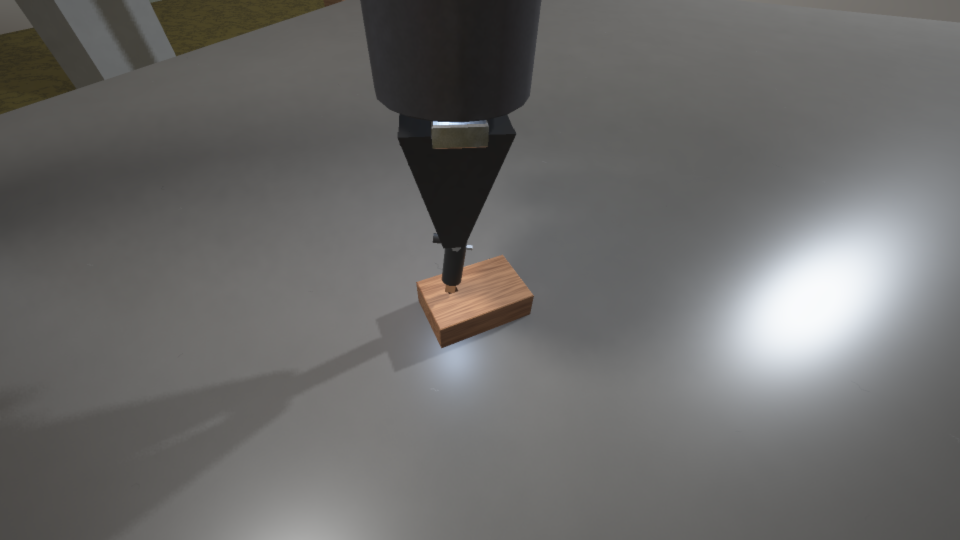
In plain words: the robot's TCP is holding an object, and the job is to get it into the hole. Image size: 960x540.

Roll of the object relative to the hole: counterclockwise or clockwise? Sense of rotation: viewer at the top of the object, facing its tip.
clockwise

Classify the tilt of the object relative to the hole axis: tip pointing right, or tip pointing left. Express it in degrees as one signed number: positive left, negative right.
7
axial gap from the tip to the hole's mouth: 2.3 mm
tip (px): x=450, y=290
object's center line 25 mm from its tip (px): x=455, y=252
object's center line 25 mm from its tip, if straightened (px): x=448, y=254

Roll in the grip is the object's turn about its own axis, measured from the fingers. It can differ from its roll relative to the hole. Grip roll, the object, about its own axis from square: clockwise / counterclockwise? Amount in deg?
Unclear from this view: somewhere between 29 degrees clockwise and 3 degrees counterclockwise. A closer look or another angle would help.
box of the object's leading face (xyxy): [444, 287, 455, 293]

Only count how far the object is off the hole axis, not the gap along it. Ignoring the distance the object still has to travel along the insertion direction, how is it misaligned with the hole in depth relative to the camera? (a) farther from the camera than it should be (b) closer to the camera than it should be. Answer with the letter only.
b
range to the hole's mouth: 19.5 cm
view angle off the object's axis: 44 degrees
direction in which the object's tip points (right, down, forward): [-0.14, 0.73, 0.67]

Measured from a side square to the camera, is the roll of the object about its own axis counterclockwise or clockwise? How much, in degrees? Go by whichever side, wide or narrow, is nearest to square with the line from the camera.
Unclear from this view: somewhere between 10 degrees clockwise and 22 degrees counterclockwise. A closer look or another angle would help.
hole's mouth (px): x=452, y=290
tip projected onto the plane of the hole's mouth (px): x=450, y=293

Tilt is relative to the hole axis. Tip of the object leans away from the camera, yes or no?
No

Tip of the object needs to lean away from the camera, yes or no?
Yes
